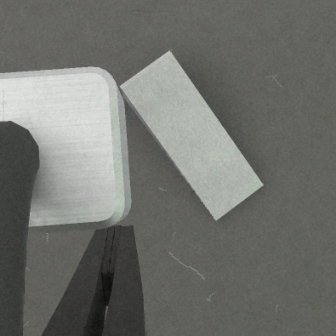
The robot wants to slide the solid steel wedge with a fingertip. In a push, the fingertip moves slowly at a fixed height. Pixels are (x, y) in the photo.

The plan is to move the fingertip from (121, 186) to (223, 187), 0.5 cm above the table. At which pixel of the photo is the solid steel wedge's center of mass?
(180, 121)

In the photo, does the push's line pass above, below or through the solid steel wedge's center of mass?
Below it

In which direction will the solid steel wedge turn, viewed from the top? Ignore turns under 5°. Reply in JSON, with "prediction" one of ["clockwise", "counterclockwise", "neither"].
{"prediction": "counterclockwise"}
